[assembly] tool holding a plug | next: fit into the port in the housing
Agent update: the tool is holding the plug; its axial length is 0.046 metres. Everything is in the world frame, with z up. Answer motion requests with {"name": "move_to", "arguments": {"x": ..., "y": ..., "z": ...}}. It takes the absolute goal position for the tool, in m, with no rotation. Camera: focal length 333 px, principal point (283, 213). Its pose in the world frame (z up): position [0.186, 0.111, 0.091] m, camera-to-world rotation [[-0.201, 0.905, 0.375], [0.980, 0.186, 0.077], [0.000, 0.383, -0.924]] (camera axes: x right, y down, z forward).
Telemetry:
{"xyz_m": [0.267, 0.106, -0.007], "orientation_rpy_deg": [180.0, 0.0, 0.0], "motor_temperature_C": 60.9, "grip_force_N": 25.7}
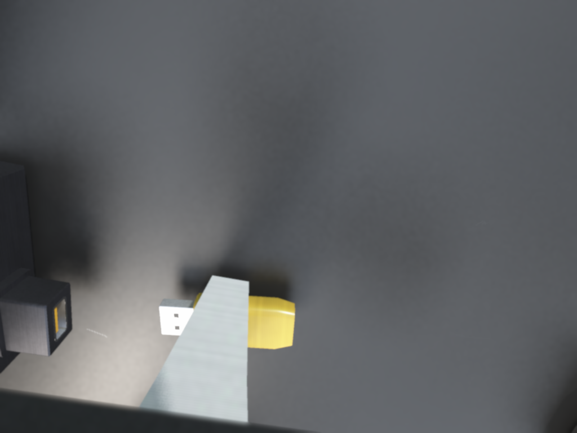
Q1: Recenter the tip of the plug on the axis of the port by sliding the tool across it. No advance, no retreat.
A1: {"name": "move_to", "arguments": {"x": 0.268, "y": 0.106, "z": 0.001}}
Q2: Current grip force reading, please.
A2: 25.7 N
